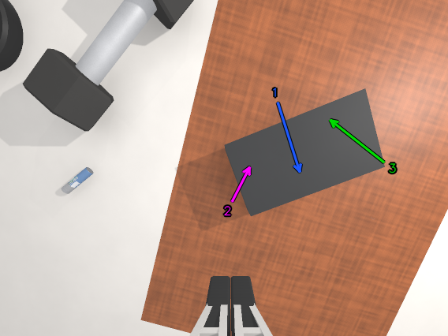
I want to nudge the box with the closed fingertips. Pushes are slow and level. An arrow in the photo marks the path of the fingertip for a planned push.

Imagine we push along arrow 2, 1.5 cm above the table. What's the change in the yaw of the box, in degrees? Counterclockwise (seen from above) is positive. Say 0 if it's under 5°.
-14
